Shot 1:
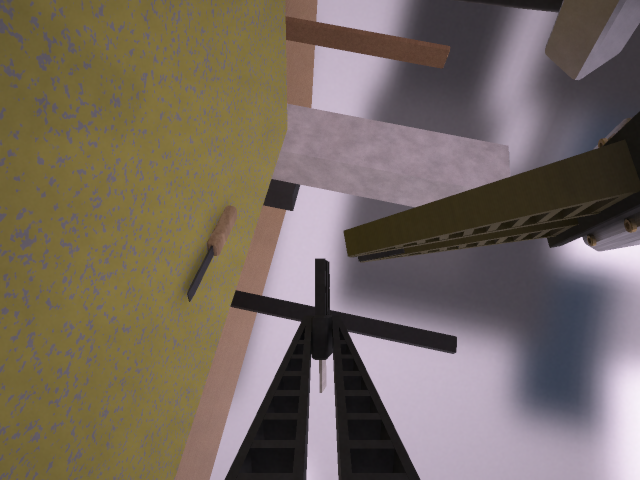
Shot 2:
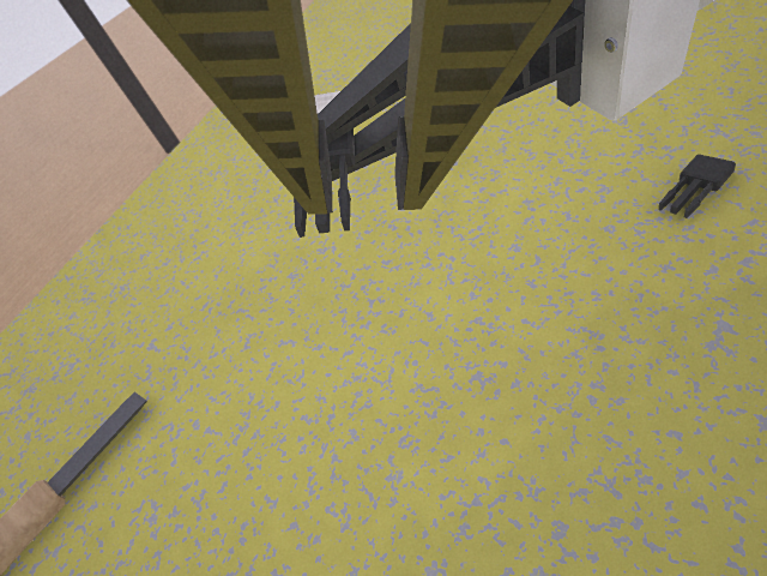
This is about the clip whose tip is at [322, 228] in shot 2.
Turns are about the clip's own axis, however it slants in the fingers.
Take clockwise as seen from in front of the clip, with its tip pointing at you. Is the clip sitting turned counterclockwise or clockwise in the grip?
Clockwise
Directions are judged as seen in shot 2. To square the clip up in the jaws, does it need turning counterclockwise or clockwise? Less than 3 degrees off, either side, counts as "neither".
Counterclockwise
